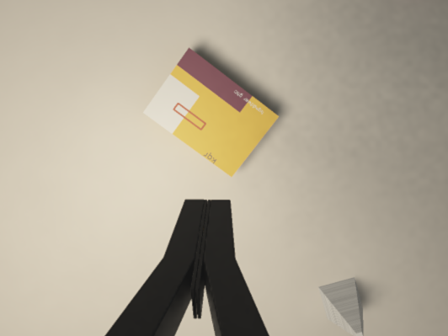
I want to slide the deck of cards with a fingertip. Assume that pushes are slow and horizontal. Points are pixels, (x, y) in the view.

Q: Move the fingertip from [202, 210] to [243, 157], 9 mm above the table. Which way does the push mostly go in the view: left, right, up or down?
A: up

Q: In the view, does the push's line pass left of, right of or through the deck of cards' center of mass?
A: Right of it

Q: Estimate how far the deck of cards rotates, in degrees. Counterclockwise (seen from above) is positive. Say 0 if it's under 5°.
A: 19
